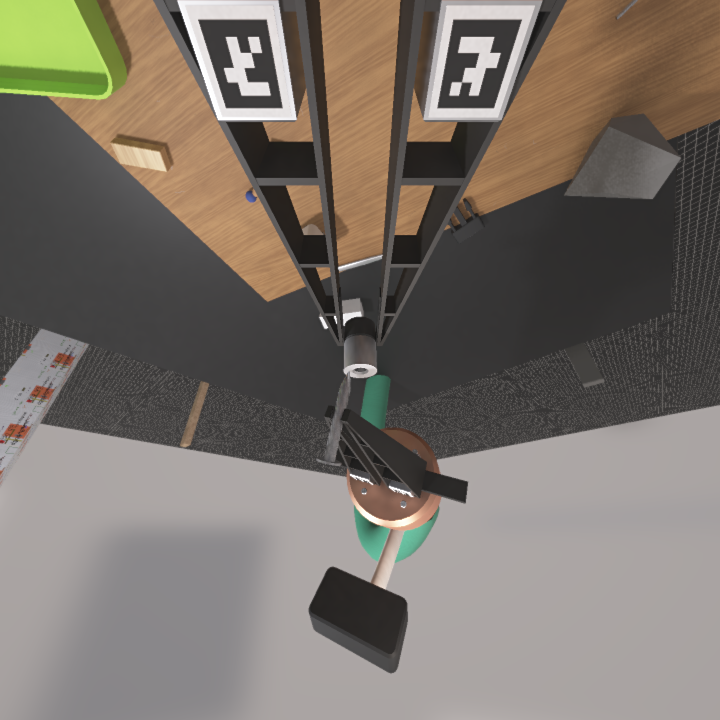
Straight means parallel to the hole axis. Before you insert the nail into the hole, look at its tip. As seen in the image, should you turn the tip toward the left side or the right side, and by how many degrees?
The left side, 12 degrees
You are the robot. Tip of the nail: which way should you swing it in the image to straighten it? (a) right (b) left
b
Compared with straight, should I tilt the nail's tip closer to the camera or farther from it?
Farther from the camera.
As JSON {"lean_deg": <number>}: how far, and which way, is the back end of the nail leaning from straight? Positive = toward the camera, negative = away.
{"lean_deg": -15}
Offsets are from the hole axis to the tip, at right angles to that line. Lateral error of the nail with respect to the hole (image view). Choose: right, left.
Left
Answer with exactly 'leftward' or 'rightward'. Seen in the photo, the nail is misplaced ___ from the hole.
leftward
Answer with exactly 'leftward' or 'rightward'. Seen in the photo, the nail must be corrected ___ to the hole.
rightward
